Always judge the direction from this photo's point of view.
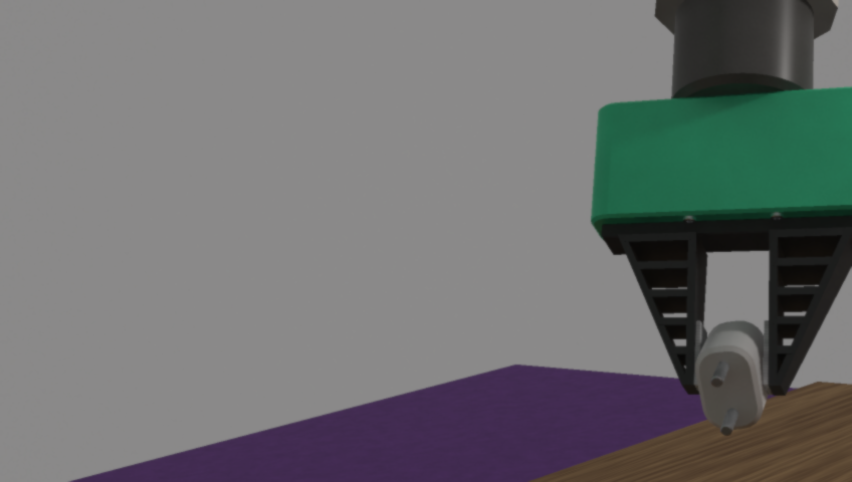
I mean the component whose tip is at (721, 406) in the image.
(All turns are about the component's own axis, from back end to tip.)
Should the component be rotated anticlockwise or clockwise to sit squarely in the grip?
Clockwise
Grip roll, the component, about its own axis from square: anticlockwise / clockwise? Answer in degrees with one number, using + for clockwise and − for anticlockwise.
-6
